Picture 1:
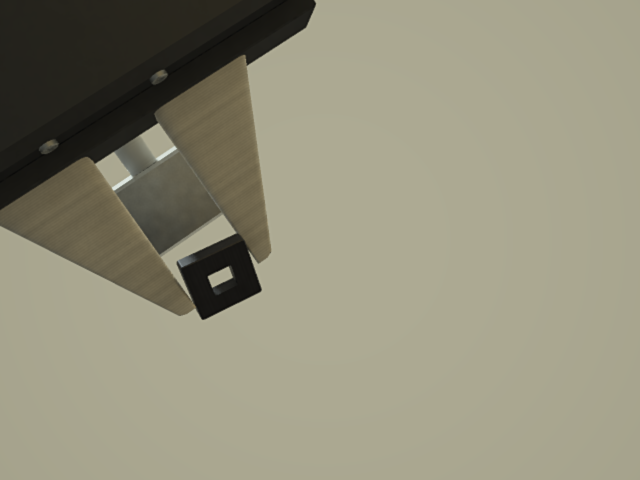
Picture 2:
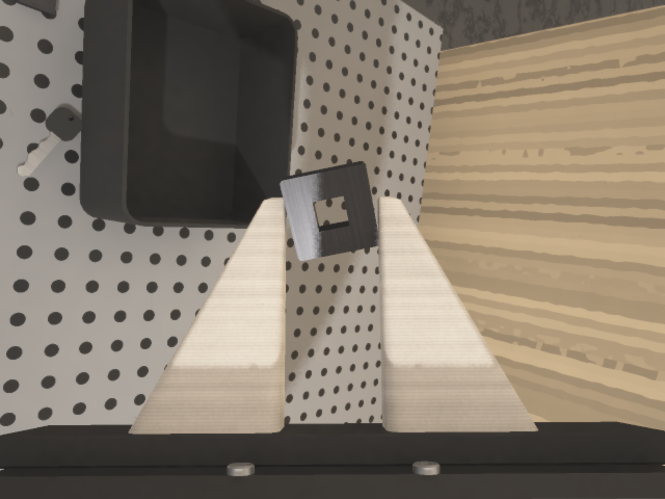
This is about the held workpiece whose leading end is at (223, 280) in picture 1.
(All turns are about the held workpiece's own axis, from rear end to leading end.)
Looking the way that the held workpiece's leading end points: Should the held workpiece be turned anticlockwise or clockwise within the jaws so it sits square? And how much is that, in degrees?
11 degrees clockwise
